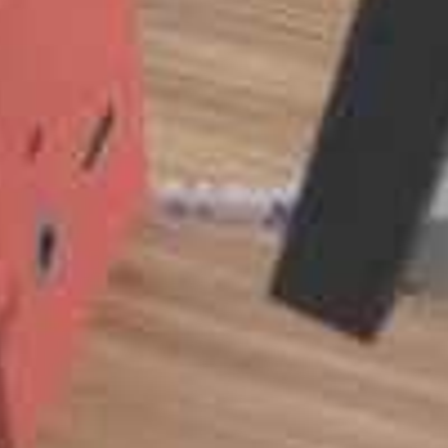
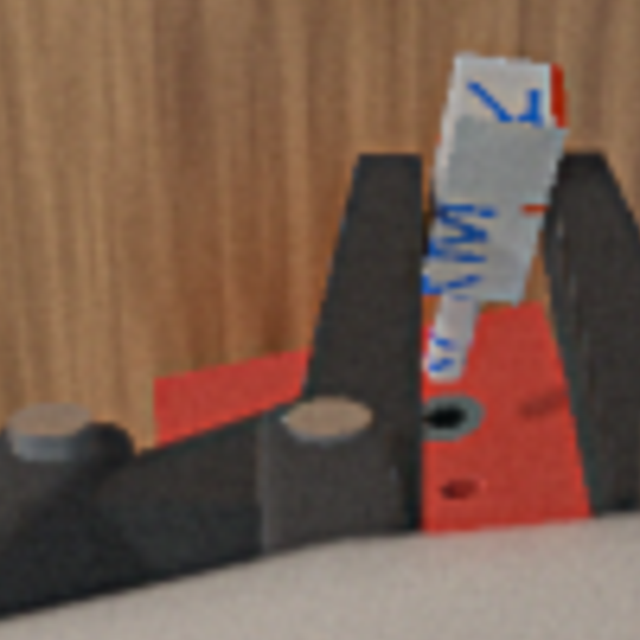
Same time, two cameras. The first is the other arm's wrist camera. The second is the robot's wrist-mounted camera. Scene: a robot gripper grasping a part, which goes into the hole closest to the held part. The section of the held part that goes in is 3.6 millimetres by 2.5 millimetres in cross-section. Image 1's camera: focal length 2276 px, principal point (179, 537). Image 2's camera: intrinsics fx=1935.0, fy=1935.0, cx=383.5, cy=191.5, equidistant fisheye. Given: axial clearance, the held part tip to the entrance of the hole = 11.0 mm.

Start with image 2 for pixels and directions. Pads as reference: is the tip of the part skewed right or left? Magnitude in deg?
Left, 9°
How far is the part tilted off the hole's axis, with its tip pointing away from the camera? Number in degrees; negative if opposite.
16
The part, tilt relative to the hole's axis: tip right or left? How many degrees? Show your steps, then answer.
Tip at (443, 372)
30 mm back along its center line: (501, 133)
If it were straight, that would be at (389, 82)
The difference has a component of 98.4 px right
At about 12.36 px/mm, that's 98.4 / 12.36 = 8.0 mm
Its tail end leans asin(8.0 / 30) = 15° that way, so its tip points left
=> Left, 15°
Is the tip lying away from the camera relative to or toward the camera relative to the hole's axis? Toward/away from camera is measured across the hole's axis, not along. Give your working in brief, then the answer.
Image 2: tip at (443, 372), hole at (462, 486)
Image 1: tip at (163, 198), hole at (35, 148)
Let g be the gap along the axis, d the offset away from image 2's camera, and s the offset to the right in image 2
s ≈ 0.1 mm
In image 2 it looks 10.5 mm out along the axis: 0.77 g + 0.64 d = 10.5
In image 1 it looks 2.5 mm across the axis (down is positive): 0.79 d + 0.62 s = 2.5
Solving: g = 11.1 mm, d = 3.1 mm
=> Away
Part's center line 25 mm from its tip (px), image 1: (425, 226)
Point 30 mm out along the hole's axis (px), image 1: (388, 201)
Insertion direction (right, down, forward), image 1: [-0.96, -0.18, 0.21]
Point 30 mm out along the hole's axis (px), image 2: (412, 214)
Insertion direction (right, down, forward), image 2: [0.16, 0.84, 0.51]
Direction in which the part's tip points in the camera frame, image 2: [-0.13, 0.70, 0.70]
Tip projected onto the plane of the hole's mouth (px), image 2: (460, 465)
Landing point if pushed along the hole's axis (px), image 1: (37, 179)
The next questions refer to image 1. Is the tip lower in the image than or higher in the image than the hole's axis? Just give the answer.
Lower
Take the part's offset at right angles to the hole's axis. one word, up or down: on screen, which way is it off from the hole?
down
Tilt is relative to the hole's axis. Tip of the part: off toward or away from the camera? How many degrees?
Away, 22°
